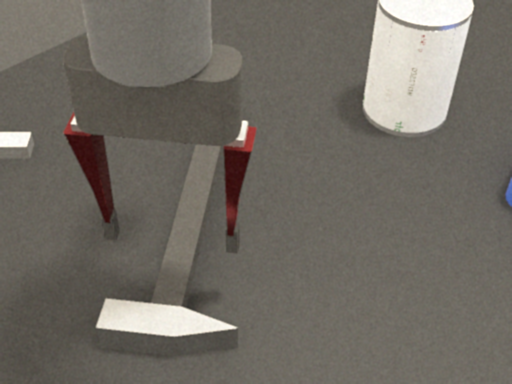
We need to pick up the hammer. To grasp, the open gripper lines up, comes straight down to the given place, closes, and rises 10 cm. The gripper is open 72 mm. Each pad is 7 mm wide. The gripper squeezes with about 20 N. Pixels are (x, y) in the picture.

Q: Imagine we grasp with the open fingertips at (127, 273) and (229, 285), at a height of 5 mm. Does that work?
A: Yes.
